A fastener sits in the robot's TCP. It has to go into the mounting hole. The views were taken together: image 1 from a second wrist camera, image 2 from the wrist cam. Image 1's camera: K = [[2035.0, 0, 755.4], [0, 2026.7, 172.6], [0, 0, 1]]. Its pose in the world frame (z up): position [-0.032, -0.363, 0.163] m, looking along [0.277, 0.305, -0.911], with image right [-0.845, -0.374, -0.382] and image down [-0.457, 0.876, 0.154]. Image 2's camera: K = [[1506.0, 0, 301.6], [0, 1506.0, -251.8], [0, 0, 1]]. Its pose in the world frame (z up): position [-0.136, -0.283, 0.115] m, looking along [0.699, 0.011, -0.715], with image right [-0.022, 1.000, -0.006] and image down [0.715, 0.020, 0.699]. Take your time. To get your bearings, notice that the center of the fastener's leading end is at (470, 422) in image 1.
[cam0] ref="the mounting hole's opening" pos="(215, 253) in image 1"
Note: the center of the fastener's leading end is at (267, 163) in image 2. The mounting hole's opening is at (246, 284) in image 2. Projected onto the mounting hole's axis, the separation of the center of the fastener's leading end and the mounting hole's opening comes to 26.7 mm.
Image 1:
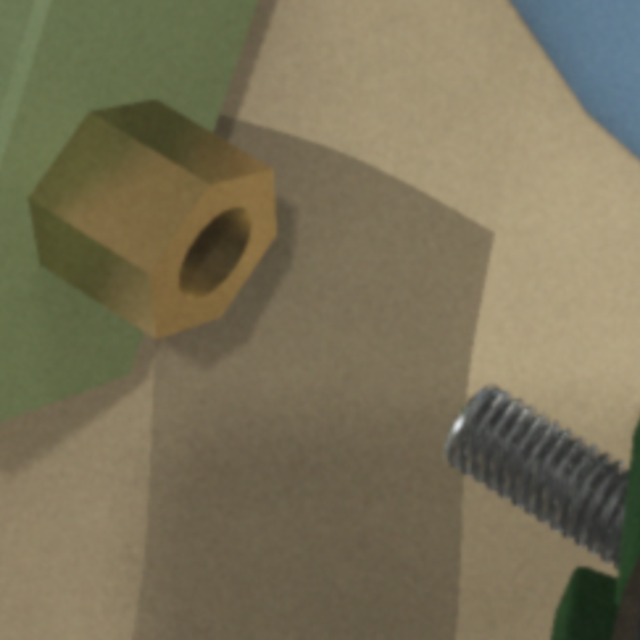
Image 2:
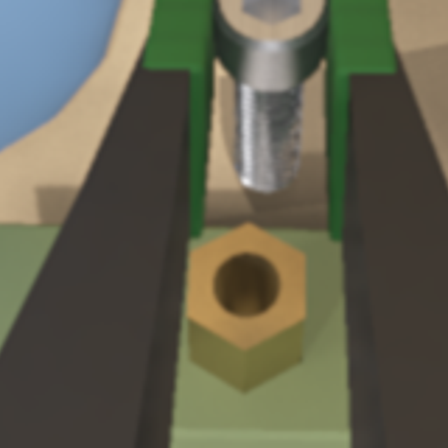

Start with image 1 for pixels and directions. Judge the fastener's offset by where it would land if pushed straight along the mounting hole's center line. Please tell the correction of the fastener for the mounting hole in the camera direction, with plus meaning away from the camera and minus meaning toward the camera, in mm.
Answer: -3.0 mm
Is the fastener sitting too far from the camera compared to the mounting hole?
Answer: Yes
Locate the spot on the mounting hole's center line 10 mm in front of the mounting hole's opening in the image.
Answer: (306, 309)
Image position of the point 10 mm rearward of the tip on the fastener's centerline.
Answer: (567, 482)
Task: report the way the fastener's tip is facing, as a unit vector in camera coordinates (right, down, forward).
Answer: [-0.84, -0.47, 0.27]
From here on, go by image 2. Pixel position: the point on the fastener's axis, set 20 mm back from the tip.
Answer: (269, 68)
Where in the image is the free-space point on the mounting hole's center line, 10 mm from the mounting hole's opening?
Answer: (247, 247)
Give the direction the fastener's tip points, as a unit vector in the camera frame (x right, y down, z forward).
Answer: [-0.03, 0.71, 0.70]
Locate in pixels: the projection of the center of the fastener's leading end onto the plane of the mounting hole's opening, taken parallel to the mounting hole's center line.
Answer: (263, 268)
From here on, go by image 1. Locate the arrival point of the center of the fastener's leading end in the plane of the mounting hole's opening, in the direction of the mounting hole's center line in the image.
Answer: (224, 270)
